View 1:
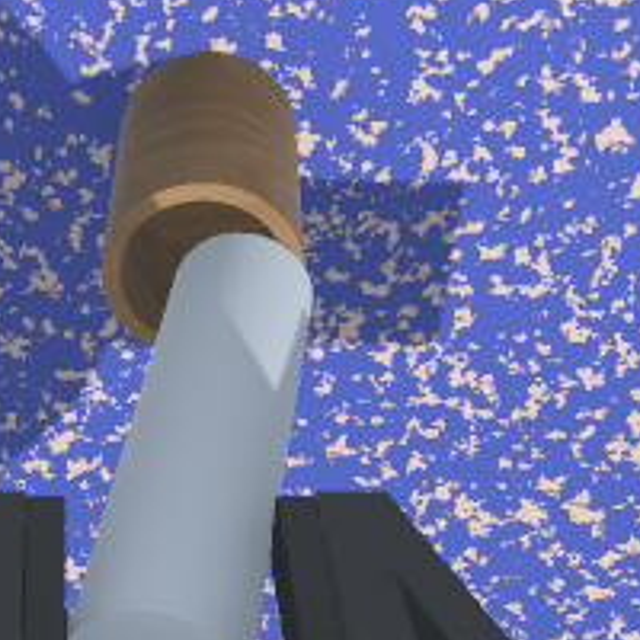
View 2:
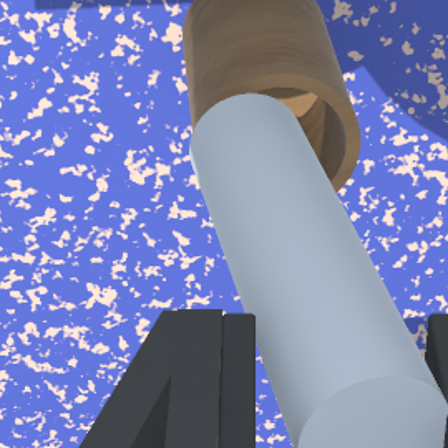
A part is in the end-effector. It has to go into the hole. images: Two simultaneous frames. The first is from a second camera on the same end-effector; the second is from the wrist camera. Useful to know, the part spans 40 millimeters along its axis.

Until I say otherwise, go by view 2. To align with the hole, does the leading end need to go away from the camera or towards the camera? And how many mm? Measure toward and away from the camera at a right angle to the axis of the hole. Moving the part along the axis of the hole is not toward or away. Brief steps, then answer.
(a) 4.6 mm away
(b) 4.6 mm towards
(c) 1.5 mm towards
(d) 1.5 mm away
View 2: leading end at (245, 145), hole at (278, 148)
View 1: leading end at (242, 293), hole at (202, 274)
Let g be the gap along the axis, d the offset away from view 2's camera, and s the offset to the right in view 2
s ≈ -2.9 mm
In view 2 it looks -0.9 mm out along the axis: 0.51 g + 0.86 d + 0.02 s = -0.9
In view 1 it looks 1.3 mm out along the axis: 0.51 g - 0.85 d + 0.13 s = 1.3
Solving: g = 0.8 mm, d = -1.5 mm
Answer: d
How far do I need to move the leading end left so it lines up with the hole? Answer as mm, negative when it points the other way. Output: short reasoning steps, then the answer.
Leading end at (245, 145), hole at (278, 148)
Gap along the axis ≈ 0.8 mm
Pushed straight in, it lands at (244, 140)
Its miss has a component of 31.3 px left
Scale that way ≈ 10.95 px/mm
Offset = 31.3 / 10.95 = 2.9 mm
Answer: -2.9
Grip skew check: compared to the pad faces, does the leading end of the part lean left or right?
Left
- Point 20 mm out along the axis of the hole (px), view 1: (196, 433)
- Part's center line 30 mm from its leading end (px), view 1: (180, 557)
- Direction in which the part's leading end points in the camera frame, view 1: [0.21, -0.59, 0.78]
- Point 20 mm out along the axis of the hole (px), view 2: (305, 275)
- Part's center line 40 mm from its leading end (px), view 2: (374, 436)
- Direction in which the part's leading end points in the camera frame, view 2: [-0.21, -0.54, 0.81]
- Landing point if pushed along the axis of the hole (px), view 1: (242, 287)
